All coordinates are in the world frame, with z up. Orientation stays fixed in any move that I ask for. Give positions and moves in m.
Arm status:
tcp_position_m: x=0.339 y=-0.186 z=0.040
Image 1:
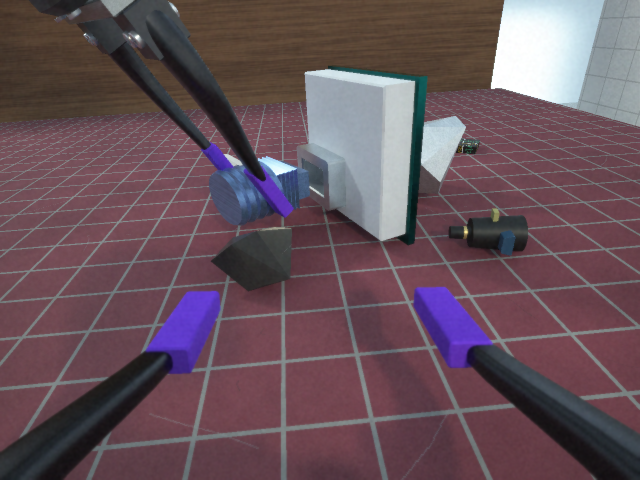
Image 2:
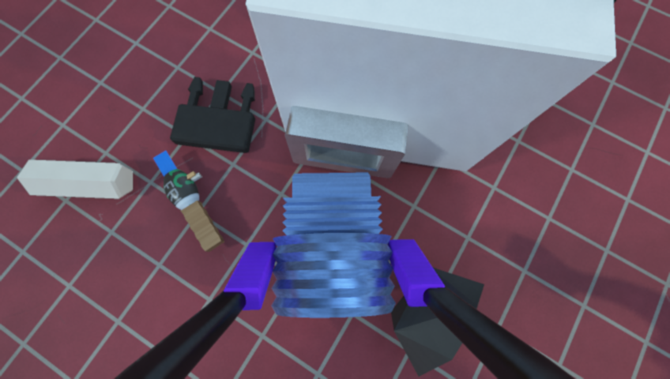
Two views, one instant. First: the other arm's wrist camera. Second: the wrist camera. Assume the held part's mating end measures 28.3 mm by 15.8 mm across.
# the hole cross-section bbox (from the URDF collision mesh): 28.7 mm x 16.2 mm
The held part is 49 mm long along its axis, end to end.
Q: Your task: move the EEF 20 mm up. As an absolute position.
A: x=0.339 y=-0.186 z=0.060
